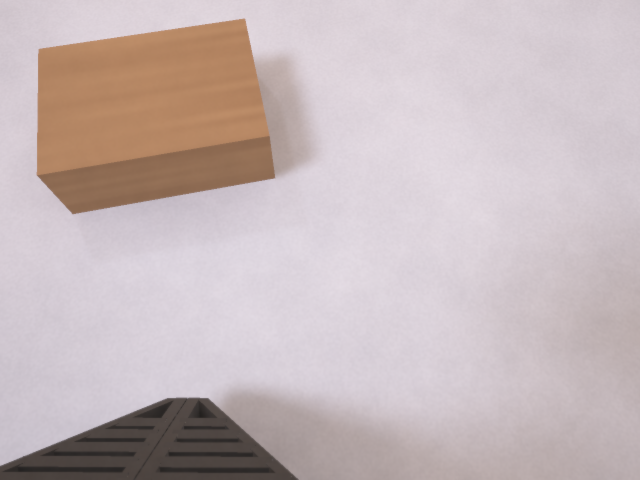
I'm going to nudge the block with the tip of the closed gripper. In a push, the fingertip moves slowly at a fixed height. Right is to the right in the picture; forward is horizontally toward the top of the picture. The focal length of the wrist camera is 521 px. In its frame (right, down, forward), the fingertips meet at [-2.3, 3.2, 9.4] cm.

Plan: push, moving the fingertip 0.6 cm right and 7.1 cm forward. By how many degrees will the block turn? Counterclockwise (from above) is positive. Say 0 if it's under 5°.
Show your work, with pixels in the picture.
The push goes from [189, 416] to [246, 100].
In the picture, it goes mostly up.
The center of mass is at [159, 115]. Projected to the push's height, it's at [157, 109].
The push's line passes right of the center of mass.
Pushing up, right of the center of mass, turns it counterclockwise.
Answer: 33
